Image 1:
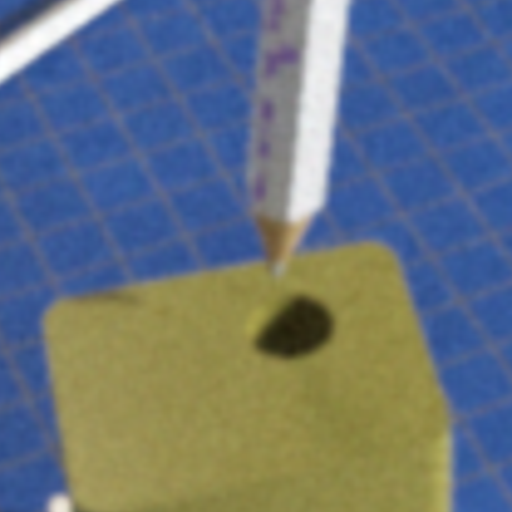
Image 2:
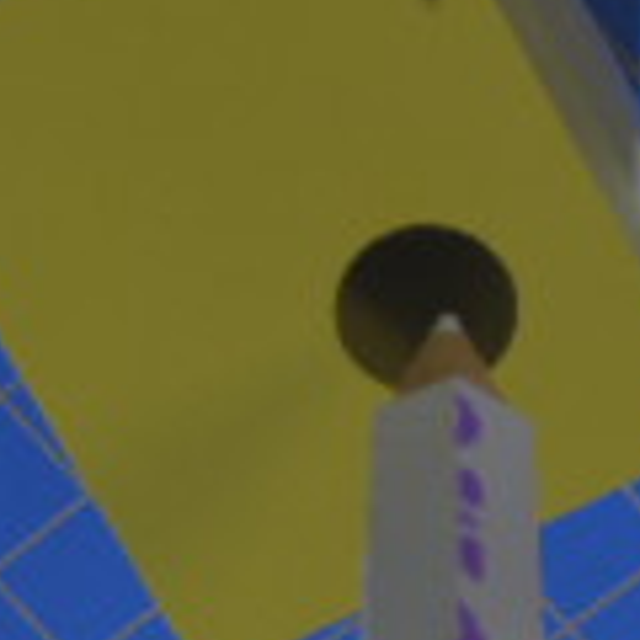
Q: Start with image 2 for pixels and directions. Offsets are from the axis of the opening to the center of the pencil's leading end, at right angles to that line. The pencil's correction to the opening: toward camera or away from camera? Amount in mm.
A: Away from camera, 1.6 mm.

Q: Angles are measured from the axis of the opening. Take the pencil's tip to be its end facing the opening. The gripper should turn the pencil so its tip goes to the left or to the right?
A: So the tip goes to the left.

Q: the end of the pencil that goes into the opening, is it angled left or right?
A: right

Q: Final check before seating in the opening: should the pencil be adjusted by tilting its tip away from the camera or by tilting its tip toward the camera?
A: It should be adjusted by tilting its tip 7° away from the camera.

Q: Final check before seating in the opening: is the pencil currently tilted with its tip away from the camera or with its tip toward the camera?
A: It is tilted with its tip 7° toward the camera.

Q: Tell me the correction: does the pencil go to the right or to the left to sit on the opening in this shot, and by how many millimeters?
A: To the left, 1.0 millimeters

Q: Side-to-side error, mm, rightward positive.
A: 1.0 mm
